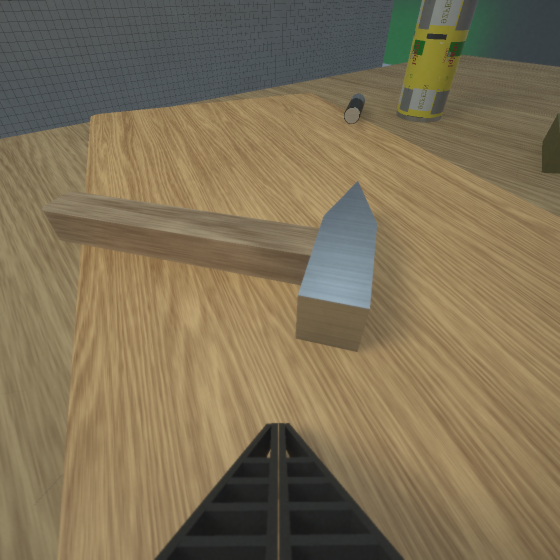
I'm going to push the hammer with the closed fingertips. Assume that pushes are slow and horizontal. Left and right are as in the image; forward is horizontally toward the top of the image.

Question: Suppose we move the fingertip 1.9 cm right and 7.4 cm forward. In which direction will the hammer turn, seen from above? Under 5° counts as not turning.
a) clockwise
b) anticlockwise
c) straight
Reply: c
